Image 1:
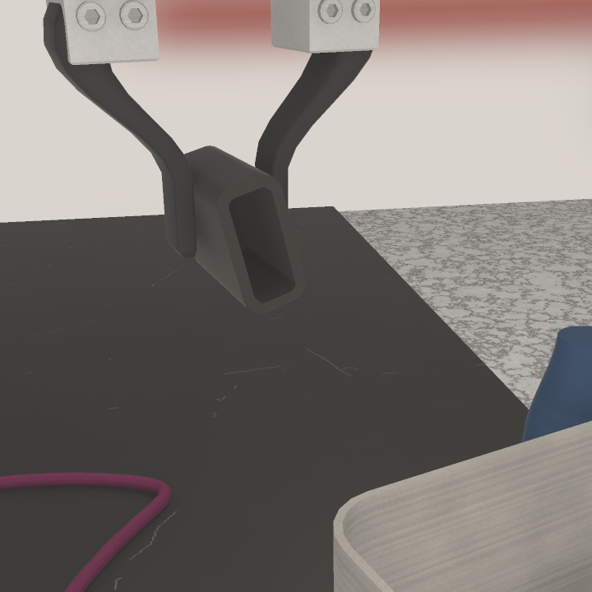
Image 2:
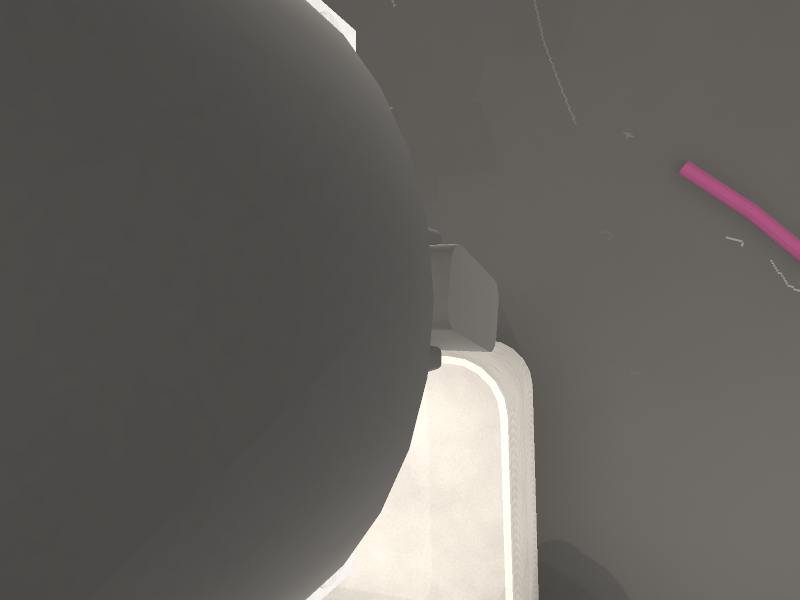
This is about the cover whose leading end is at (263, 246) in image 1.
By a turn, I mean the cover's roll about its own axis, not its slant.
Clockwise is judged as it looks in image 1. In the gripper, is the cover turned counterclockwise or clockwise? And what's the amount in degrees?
counterclockwise, 14°
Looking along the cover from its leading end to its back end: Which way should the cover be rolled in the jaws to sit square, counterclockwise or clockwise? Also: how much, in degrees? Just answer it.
clockwise, 14°
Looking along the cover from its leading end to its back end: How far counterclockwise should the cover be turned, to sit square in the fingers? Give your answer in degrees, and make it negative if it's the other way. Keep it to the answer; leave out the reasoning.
-14
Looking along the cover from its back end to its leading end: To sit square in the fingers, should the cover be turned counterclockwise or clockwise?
counterclockwise
